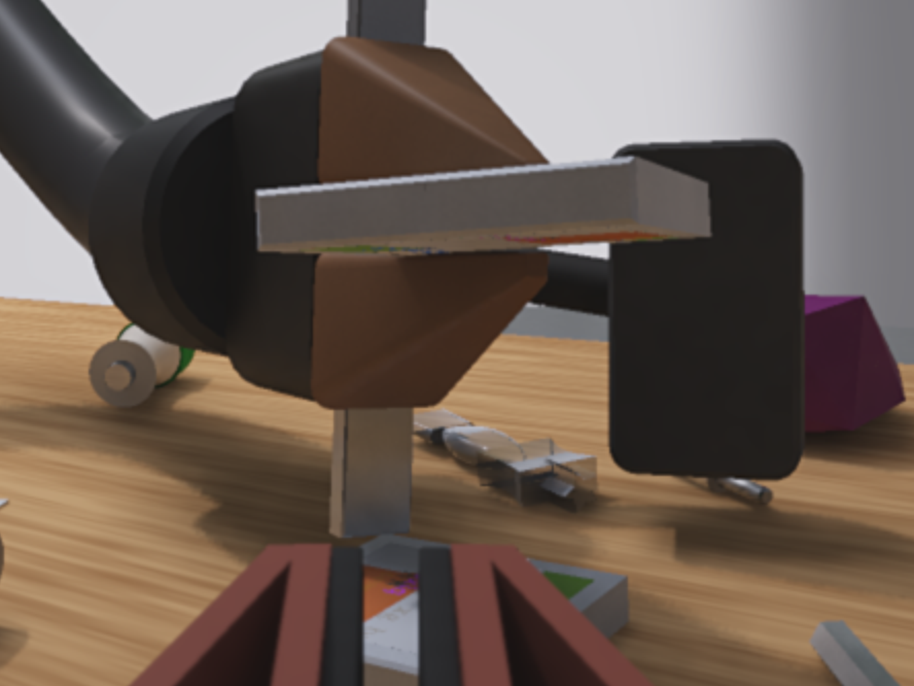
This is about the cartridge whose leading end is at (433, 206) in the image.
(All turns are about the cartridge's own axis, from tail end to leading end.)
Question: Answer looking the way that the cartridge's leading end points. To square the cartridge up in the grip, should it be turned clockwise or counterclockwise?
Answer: counterclockwise
